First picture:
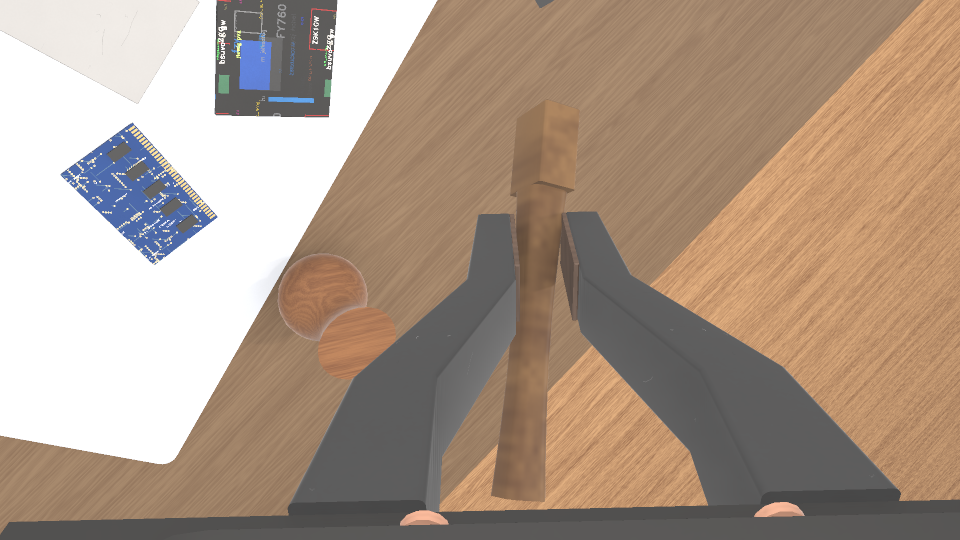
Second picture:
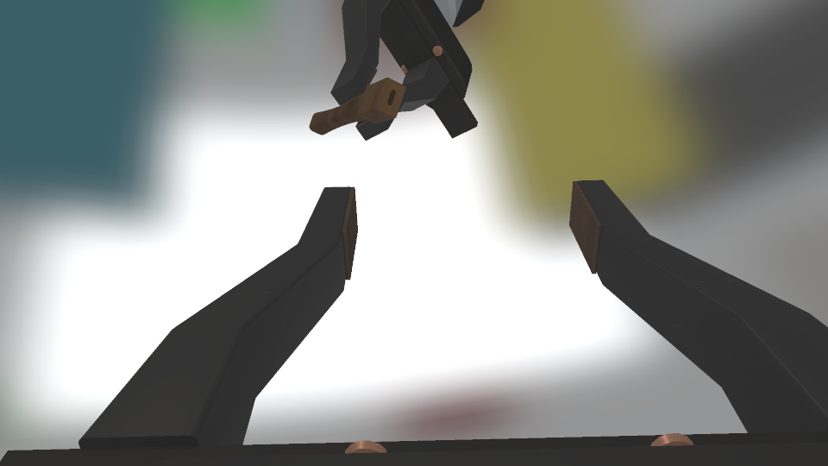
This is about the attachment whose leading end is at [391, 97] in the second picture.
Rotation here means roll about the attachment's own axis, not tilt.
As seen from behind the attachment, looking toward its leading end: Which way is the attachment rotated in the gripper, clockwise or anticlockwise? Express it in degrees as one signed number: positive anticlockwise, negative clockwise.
-28
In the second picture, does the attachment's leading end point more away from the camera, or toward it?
Toward
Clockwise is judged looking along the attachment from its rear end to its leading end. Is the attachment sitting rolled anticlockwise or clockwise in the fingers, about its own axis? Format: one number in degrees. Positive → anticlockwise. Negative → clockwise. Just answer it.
-28
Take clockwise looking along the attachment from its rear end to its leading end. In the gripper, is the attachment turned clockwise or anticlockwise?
Clockwise
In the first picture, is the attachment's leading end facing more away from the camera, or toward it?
Away
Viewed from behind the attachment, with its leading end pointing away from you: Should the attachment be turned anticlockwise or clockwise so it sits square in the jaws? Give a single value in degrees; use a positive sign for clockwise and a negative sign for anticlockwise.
-28
